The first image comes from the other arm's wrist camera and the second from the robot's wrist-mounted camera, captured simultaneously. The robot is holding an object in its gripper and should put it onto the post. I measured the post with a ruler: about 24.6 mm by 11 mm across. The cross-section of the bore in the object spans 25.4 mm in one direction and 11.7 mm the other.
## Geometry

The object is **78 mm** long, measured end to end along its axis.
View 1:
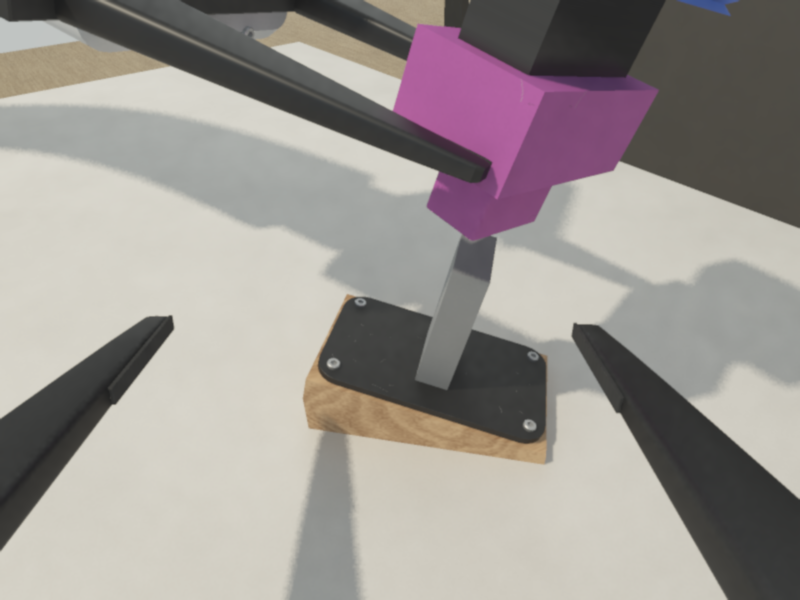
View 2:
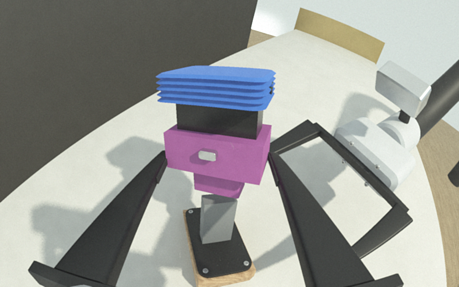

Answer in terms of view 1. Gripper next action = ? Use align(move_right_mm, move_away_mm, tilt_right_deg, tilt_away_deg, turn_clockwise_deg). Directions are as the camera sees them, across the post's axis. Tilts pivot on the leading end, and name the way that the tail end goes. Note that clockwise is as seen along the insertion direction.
align(2.1, -1.2, -3, -4, -34)

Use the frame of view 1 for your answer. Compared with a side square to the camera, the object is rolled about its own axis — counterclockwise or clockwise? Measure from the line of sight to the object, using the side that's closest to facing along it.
Clockwise

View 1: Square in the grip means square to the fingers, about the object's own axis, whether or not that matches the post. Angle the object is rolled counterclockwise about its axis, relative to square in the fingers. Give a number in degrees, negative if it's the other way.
-17
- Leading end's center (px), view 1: (482, 214)
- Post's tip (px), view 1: (475, 253)
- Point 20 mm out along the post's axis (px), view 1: (497, 194)
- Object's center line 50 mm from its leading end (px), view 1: (562, 29)
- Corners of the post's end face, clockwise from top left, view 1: (463, 227), (497, 237), (490, 283), (452, 271)
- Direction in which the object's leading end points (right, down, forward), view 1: [-0.28, 0.77, 0.58]
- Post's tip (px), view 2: (219, 198)
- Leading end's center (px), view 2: (219, 187)
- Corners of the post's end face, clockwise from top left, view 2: (201, 194), (233, 191), (237, 201), (204, 205)
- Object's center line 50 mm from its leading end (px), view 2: (220, 117)
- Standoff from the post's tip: 12.1 mm
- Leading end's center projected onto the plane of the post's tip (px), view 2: (218, 200)
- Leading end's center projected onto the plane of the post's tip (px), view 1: (469, 249)
